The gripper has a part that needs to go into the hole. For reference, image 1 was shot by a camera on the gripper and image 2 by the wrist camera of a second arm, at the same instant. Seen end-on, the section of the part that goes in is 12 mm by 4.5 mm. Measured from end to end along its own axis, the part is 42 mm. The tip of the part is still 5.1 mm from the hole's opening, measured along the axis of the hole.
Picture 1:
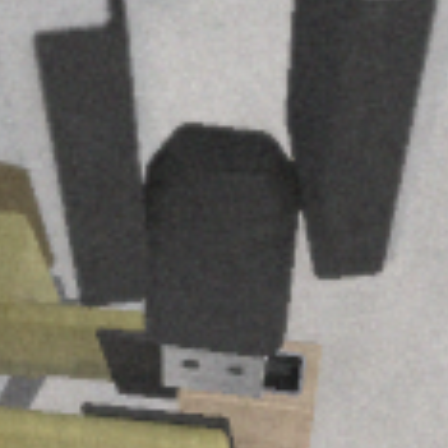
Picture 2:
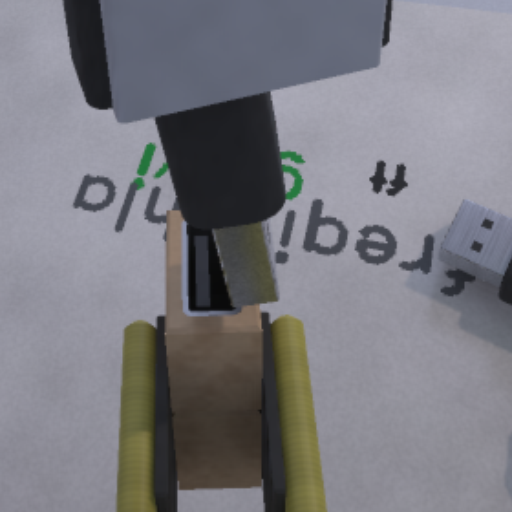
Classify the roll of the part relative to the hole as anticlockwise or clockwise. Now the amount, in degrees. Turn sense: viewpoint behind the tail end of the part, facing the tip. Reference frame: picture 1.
0.2° anticlockwise

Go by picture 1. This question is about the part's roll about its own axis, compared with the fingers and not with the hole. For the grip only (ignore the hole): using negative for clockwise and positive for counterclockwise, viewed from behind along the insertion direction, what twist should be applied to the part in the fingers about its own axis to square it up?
15.3°

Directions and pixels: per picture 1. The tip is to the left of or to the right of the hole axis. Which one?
left

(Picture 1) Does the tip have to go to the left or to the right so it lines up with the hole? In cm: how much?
0.4 cm right

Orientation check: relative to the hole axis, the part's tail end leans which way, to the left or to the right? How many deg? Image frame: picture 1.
1.3° right

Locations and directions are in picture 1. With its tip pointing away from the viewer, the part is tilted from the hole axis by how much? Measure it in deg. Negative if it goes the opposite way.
-8.7

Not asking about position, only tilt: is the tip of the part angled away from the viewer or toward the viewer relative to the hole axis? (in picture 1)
toward

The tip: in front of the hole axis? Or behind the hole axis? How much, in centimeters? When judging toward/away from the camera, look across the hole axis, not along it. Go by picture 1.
0.3 cm in front
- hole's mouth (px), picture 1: (250, 368)
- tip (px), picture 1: (214, 377)
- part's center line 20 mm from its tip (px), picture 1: (218, 279)
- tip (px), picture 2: (251, 257)
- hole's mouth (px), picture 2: (210, 264)
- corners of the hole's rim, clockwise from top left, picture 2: (186, 221), (230, 220), (237, 310), (188, 312)
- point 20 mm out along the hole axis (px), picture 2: (204, 113)
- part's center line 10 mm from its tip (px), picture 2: (234, 182)
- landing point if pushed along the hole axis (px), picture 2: (251, 292)
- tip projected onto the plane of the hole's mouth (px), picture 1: (214, 393)
